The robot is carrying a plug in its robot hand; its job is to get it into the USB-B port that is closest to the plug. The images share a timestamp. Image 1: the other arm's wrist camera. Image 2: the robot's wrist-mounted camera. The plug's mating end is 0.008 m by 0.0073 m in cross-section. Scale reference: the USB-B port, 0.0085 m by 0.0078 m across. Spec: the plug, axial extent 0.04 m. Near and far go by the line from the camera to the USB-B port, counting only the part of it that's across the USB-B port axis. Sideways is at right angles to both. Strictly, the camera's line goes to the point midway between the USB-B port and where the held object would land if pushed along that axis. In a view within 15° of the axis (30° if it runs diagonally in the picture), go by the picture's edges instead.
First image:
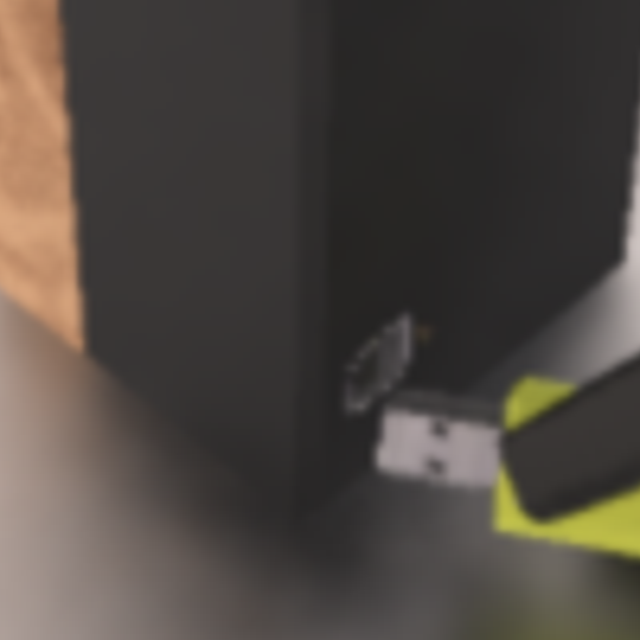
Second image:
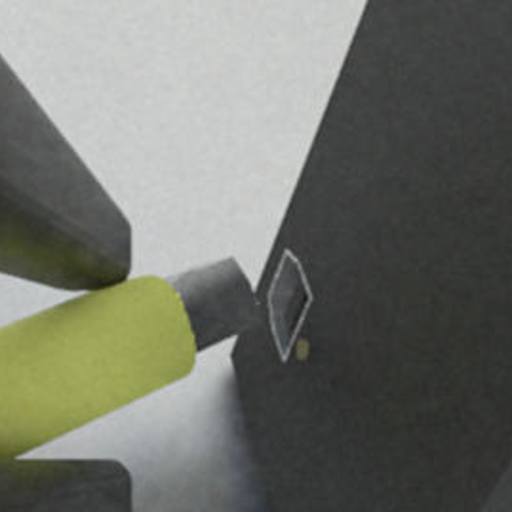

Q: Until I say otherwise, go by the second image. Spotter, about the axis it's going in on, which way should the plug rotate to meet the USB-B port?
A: Counterclockwise
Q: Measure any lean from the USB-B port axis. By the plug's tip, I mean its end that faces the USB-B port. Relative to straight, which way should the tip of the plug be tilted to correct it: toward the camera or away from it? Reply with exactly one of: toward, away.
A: toward
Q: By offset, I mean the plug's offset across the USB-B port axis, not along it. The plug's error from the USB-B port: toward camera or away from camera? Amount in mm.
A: Away from camera, 5 mm.
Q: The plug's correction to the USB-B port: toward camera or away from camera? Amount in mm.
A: Toward camera, 5 mm.
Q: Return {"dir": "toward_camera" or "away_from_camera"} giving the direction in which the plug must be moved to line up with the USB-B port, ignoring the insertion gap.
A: {"dir": "toward_camera"}
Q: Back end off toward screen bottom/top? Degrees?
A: Toward screen bottom, 19°
